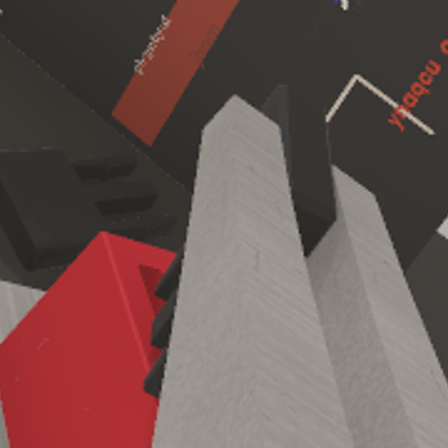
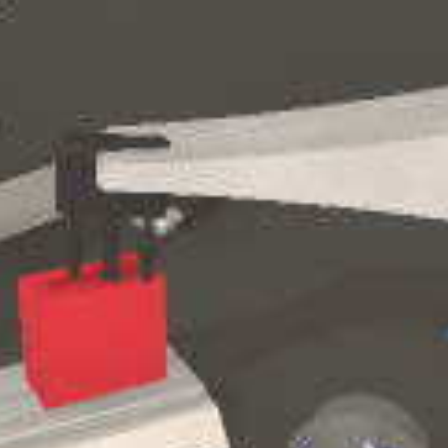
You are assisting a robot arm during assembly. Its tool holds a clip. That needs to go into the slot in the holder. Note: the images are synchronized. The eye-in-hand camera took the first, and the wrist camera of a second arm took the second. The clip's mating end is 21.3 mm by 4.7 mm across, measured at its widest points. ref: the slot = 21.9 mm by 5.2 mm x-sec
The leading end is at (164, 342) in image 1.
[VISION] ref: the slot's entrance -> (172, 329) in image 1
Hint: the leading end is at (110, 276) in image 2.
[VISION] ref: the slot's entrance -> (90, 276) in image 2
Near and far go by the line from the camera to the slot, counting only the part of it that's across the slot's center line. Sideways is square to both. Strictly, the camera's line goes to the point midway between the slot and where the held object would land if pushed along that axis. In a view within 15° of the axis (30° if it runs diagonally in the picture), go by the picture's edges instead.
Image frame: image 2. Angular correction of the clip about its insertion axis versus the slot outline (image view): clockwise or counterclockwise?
counterclockwise
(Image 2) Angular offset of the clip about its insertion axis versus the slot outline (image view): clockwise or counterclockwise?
clockwise
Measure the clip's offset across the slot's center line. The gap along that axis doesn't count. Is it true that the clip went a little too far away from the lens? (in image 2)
No
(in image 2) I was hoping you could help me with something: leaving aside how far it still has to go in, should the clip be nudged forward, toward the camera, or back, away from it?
back
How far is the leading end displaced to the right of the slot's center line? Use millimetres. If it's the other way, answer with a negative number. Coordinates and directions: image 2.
4.7
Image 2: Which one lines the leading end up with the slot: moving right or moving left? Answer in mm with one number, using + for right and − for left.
-4.7
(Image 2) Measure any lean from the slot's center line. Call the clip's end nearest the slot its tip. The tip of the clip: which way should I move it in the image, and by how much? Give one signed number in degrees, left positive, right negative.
-3°
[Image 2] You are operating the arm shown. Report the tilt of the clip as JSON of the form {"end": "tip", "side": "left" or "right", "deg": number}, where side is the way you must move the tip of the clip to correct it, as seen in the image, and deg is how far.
{"end": "tip", "side": "right", "deg": 3}
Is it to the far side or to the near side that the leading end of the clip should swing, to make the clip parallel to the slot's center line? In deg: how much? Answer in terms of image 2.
9° to the near side
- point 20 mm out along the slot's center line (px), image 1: (262, 233)
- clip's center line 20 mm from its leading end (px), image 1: (239, 238)
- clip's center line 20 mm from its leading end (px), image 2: (112, 205)
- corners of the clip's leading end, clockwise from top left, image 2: (71, 268), (151, 272), (151, 283), (69, 280)
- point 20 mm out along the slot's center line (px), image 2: (86, 199)
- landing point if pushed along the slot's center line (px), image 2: (111, 280)
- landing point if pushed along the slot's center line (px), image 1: (159, 347)
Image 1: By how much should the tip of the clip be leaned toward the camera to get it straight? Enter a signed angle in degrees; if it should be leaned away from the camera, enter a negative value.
7°
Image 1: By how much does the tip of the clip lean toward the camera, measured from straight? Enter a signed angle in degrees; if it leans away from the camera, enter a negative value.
-7°
